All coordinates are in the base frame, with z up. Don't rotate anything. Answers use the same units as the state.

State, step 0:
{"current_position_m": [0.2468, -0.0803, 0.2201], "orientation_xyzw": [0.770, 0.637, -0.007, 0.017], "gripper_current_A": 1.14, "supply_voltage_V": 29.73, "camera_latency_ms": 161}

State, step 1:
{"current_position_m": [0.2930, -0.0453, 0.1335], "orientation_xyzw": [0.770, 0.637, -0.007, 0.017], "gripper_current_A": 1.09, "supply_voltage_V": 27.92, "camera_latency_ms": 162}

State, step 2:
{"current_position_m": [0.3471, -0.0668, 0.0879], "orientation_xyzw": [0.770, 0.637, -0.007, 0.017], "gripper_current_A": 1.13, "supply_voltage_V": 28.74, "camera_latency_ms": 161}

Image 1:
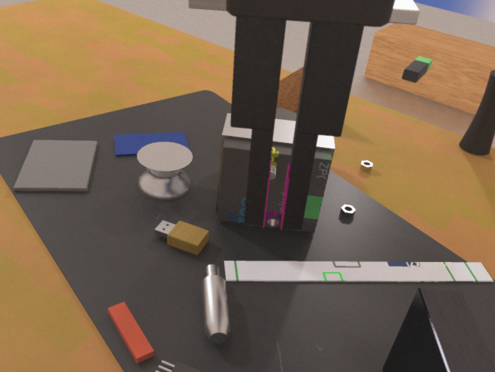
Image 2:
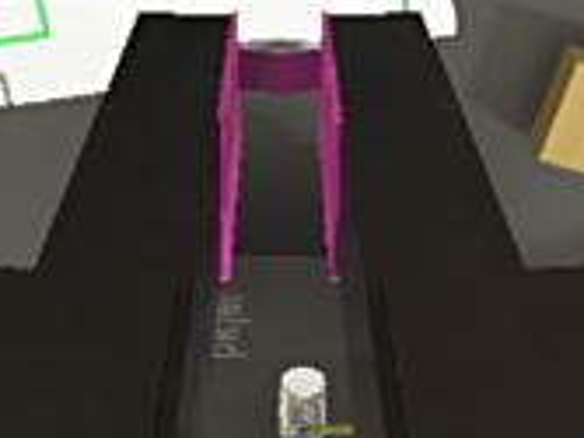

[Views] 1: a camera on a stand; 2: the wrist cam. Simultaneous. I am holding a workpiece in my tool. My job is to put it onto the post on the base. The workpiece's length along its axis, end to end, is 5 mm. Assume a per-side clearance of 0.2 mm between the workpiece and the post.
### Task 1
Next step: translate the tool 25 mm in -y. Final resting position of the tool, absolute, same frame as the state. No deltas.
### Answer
[0.3471, -0.0918, 0.0879]
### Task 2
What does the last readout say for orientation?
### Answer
[0.770, 0.637, -0.007, 0.017]
